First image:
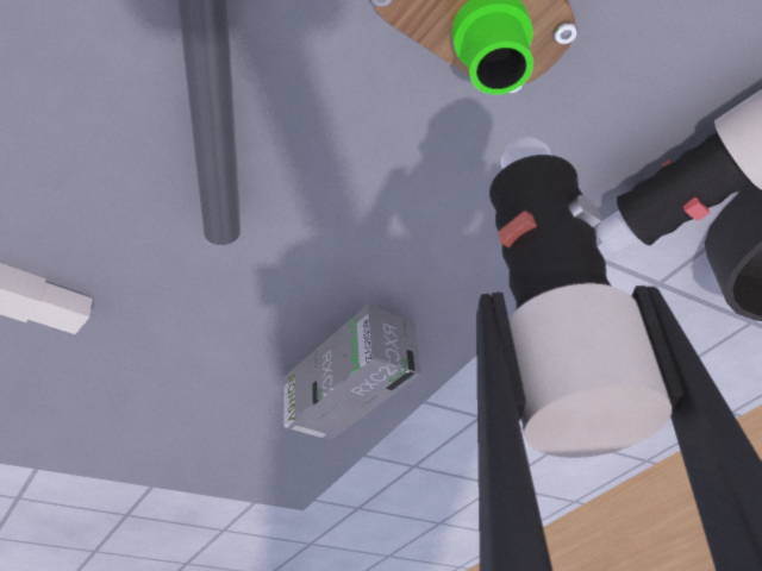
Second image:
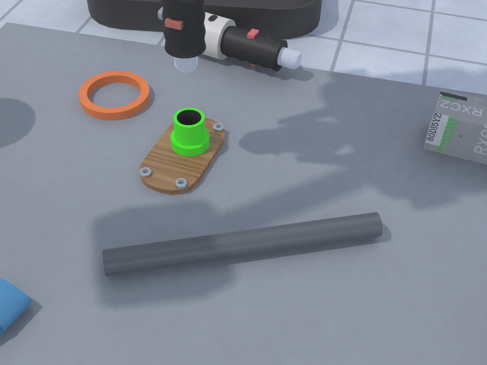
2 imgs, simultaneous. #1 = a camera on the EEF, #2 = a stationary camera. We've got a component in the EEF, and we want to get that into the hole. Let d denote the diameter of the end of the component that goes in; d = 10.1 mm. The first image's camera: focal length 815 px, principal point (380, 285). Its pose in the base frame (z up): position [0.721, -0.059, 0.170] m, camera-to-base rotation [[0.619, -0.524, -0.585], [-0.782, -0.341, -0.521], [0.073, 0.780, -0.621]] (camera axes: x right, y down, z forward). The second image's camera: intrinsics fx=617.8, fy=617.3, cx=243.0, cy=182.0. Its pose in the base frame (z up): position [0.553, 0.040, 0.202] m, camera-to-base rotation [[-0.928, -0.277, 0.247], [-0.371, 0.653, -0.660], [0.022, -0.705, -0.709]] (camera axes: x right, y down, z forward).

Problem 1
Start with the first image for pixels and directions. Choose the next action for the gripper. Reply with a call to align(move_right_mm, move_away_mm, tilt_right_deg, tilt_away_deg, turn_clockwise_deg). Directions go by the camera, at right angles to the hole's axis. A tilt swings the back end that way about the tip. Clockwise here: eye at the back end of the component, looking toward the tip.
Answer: align(0.0, 0.0, 0, 0, 0)
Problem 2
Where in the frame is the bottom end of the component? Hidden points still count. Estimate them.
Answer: (523, 151)
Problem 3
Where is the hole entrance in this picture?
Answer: (501, 68)
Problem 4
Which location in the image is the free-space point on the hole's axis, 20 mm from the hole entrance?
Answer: (517, 127)
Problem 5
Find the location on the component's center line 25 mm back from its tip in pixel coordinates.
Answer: (548, 243)
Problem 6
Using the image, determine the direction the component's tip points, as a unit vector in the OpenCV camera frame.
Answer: [-0.07, -0.78, 0.62]
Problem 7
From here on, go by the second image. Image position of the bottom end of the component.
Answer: (186, 67)
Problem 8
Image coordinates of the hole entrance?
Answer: (189, 117)
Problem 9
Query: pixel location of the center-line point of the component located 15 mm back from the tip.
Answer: (184, 37)
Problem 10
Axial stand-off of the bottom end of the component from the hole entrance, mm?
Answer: 27.7 mm
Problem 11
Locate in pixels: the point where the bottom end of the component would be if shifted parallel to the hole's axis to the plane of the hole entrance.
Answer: (189, 117)
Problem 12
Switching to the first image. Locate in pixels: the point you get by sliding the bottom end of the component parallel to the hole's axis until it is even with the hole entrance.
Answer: (501, 68)
